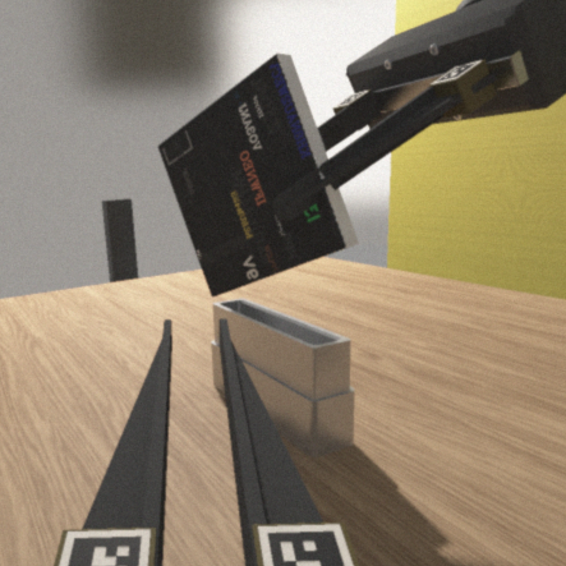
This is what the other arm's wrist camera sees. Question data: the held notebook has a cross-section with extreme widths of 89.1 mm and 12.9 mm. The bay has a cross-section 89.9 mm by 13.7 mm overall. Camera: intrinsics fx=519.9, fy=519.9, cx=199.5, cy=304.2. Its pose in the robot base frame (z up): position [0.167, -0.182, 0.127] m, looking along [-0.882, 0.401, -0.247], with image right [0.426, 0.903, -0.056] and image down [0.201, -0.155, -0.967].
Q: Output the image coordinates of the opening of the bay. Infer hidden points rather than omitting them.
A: [271, 318]

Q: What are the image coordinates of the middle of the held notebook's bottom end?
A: [277, 273]

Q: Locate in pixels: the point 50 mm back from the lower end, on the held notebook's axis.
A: [243, 180]

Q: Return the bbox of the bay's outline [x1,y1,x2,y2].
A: [220, 300, 340, 344]

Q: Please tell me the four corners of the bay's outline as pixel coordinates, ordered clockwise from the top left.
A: [220, 303], [240, 300], [340, 338], [315, 344]

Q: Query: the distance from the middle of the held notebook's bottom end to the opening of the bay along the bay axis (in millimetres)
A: 23.7 mm

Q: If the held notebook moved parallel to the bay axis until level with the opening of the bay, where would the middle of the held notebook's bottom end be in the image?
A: [278, 318]

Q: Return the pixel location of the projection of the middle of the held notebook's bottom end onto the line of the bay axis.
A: [270, 273]

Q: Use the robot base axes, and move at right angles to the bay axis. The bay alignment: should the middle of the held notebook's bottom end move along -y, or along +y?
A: -y

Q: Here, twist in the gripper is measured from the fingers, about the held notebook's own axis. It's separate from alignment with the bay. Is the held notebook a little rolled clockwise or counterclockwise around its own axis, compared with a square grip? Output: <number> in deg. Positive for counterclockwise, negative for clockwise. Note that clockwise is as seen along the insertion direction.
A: 30

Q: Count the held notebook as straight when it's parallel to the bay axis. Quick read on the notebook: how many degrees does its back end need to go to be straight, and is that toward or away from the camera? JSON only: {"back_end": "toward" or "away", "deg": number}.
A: {"back_end": "toward", "deg": 12}

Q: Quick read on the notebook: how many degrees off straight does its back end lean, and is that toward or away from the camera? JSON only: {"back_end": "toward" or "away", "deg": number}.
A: {"back_end": "away", "deg": 12}

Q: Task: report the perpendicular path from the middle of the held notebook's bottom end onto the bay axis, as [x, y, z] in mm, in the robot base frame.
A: [-2.1, -2.5, 0.0]

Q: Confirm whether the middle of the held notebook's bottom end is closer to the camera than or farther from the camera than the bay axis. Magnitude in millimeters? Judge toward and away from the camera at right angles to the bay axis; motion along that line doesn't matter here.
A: Hard to tell from this view: somewhere between 6.0 mm closer and 4.0 mm farther. A closer look or another angle would help.

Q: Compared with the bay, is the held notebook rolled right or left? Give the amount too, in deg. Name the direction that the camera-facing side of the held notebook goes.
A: Right, 21°

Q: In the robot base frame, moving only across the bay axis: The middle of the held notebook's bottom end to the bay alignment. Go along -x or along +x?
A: -x

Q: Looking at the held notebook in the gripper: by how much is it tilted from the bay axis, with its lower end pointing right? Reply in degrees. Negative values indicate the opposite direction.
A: 18

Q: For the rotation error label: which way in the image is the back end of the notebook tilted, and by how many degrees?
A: Left, 18°

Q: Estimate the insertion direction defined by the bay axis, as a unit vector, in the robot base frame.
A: [0.00, 0.00, -1.00]

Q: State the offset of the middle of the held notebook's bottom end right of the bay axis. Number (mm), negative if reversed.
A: 3.2
